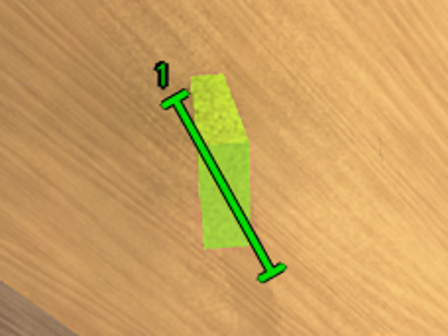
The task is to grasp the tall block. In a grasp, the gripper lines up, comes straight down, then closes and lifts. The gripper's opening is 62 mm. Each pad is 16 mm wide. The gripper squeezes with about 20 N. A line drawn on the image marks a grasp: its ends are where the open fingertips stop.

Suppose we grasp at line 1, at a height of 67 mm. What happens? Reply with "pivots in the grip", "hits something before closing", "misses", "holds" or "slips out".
holds
